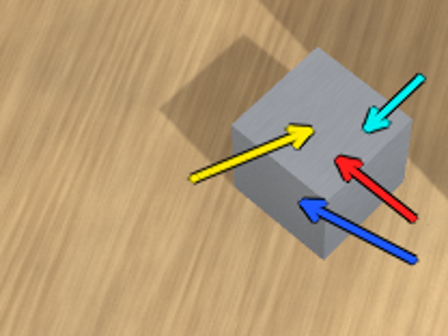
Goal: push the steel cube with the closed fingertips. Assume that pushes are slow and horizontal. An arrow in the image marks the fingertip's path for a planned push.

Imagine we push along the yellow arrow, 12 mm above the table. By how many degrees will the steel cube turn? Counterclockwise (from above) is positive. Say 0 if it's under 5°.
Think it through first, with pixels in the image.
The push goes from (192, 178) to (309, 130).
In the image, it goes mostly right.
The center of mass is at (320, 154). Projected to the push's height, it's at (319, 169).
The push's line passes above the center of mass.
Pushing right, above the center of mass, turns it clockwise.
Answer: -34
